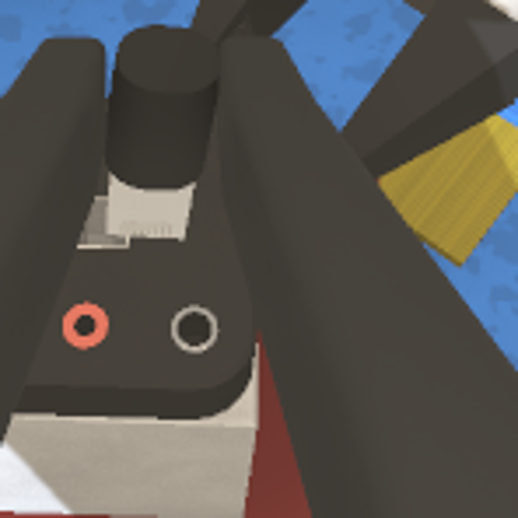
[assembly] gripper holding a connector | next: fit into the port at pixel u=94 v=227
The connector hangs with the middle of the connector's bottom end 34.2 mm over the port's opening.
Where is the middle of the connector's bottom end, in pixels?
[145, 219]
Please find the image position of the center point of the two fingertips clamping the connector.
[162, 91]
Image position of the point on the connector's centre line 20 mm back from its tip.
[157, 134]
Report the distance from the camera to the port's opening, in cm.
21.3 cm
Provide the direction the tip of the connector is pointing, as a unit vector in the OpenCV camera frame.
[-0.11, 0.74, 0.66]
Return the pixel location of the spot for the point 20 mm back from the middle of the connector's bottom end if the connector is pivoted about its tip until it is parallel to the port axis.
[141, 153]
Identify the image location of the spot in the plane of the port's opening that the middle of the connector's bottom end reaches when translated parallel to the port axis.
[150, 308]
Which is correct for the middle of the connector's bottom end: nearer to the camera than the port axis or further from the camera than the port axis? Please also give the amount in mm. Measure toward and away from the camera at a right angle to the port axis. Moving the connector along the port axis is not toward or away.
16.5 mm nearer
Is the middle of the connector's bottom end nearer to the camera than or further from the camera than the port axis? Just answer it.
Nearer
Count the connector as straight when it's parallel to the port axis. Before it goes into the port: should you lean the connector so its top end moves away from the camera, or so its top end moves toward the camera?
toward
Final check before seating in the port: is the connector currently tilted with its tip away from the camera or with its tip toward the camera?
It is tilted with its tip 8.5° toward the camera.
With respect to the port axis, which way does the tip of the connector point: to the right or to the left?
Left
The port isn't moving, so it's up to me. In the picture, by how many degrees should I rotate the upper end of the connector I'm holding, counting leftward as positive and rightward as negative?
7.5°
